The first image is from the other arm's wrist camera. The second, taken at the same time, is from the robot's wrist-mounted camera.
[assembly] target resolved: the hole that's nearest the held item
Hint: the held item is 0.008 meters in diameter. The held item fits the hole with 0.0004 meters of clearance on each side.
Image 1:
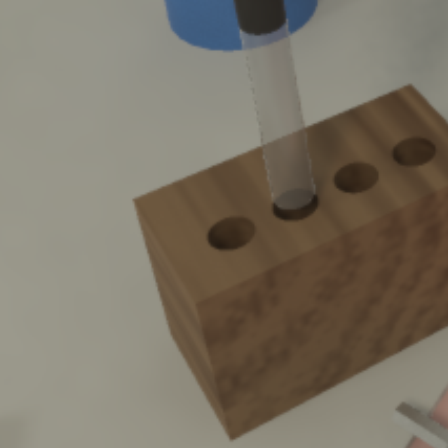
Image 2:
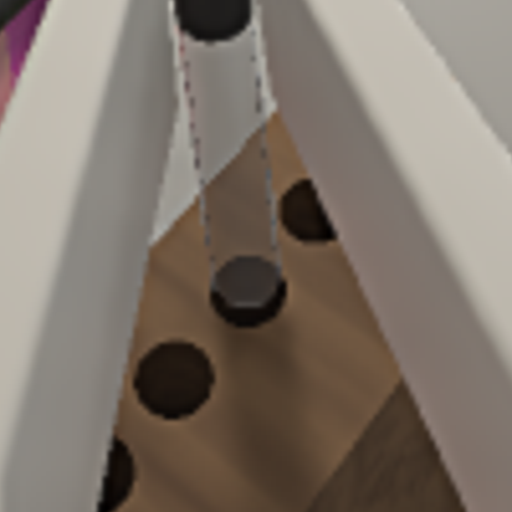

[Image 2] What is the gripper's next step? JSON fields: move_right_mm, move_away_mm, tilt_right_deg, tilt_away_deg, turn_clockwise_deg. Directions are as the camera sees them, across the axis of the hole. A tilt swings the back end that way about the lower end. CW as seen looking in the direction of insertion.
{"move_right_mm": 0.0, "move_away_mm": 0.0, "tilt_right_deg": 0, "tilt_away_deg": 0, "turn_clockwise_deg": 0}
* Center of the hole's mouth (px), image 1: [295, 204]
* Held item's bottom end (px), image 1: [293, 196]
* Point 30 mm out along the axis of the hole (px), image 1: [273, 84]
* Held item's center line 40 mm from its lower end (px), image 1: [264, 29]
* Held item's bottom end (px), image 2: [246, 278]
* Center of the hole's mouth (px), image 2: [247, 291]
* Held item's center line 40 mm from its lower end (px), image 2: [215, 24]
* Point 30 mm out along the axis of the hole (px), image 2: [225, 106]
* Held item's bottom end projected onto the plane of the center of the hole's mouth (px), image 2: [247, 291]
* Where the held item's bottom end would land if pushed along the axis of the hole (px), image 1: [295, 204]
